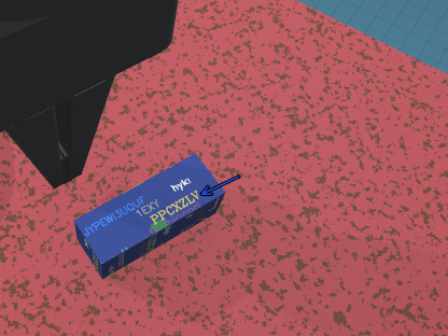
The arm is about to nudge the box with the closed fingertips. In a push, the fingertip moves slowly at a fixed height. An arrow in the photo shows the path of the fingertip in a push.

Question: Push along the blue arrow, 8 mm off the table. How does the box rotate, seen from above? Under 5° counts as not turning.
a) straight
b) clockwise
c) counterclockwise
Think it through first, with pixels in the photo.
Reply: The push goes from (238, 176) to (202, 194).
In the photo, it goes mostly left.
The center of mass is at (148, 216).
The push's line passes through the center of mass.
Pushing left, through the center of mass, slides it with almost no turn.
Answer: a
